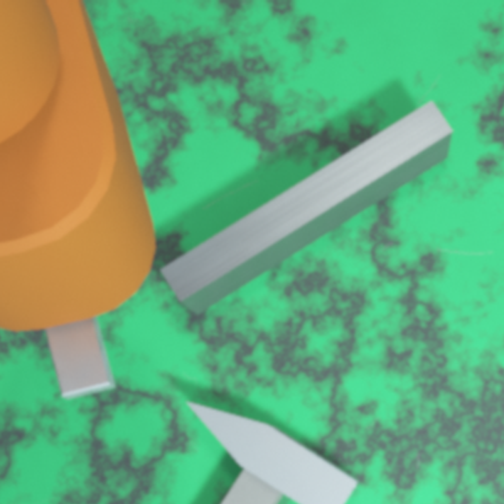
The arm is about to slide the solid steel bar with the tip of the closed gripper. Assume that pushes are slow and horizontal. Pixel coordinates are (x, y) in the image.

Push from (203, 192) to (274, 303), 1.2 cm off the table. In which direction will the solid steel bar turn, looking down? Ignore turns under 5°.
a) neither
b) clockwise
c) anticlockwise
c
